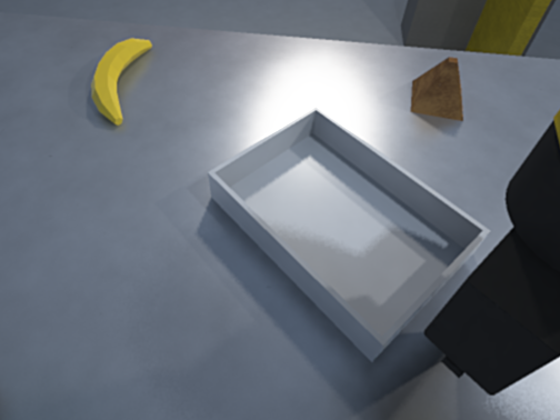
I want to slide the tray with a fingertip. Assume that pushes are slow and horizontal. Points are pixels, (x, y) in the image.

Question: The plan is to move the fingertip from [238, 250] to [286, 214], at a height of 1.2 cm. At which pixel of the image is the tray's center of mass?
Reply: [338, 217]

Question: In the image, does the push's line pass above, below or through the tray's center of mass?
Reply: Above it

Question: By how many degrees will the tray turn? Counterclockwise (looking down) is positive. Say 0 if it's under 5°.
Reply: -11
